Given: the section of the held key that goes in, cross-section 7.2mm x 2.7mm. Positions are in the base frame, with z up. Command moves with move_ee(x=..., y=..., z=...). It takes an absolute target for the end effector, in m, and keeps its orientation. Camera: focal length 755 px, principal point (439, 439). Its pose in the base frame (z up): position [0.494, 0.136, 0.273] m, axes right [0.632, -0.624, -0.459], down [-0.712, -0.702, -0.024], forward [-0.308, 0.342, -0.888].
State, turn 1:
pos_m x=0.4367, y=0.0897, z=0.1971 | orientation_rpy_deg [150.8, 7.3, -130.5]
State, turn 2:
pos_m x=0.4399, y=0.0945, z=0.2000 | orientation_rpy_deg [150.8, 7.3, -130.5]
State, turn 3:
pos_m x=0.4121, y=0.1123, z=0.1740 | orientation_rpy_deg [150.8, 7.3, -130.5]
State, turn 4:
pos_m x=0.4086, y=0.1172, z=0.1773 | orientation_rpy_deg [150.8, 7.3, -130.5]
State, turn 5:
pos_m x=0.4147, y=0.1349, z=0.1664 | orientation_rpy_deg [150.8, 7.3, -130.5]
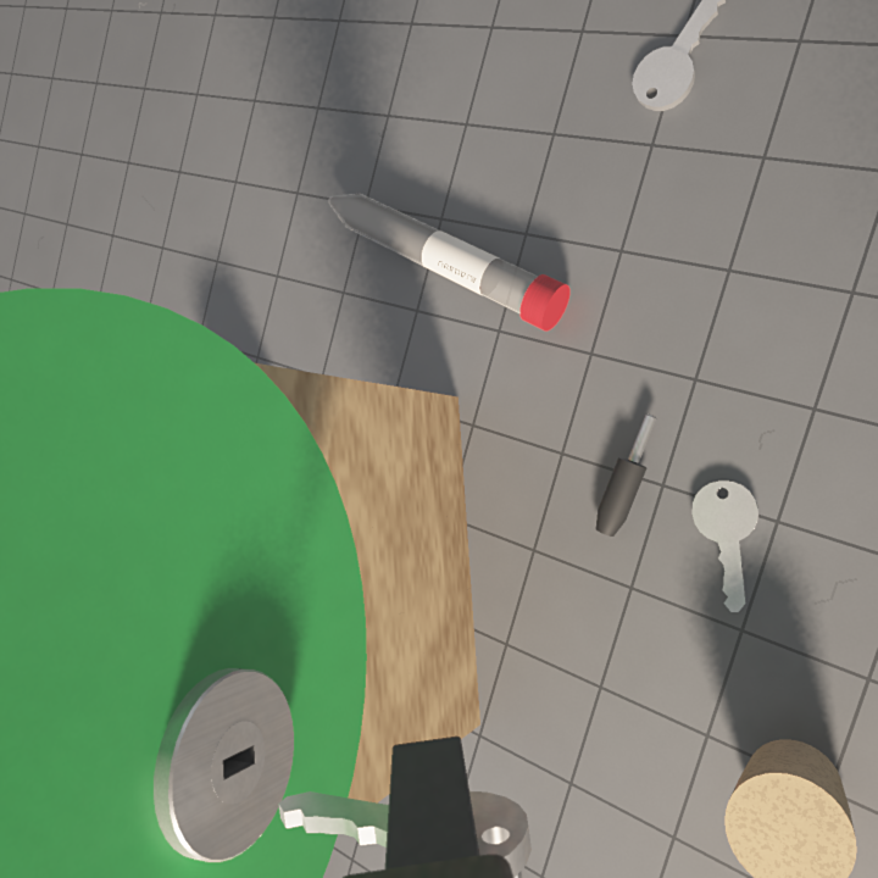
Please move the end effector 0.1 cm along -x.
move_ee(x=0.4137, y=0.1349, z=0.1664)

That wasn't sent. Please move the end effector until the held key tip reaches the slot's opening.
move_ee(x=0.4143, y=0.1454, z=0.1690)

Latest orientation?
[150.8, 7.3, -130.5]
